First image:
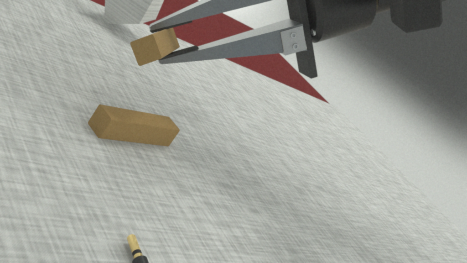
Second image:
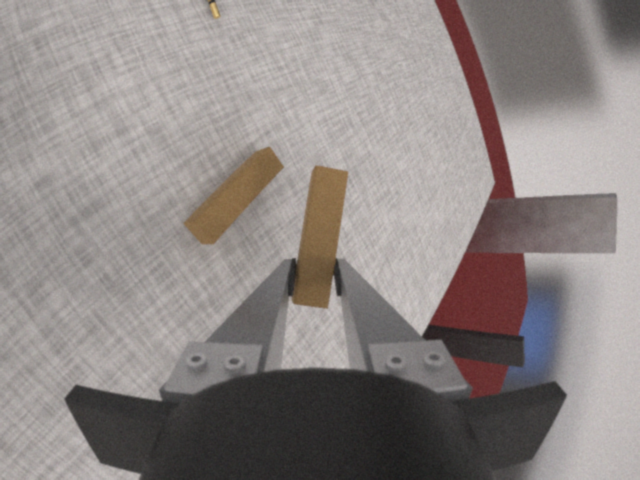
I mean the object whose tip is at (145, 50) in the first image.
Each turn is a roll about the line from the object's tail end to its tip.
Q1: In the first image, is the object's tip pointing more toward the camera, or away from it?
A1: Toward

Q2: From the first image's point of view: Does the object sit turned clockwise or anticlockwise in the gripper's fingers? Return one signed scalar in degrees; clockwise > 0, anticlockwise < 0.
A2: -8

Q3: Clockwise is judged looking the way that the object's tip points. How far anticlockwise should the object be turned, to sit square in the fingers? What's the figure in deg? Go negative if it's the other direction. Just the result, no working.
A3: 8

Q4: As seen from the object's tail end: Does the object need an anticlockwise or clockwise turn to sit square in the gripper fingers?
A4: Anticlockwise
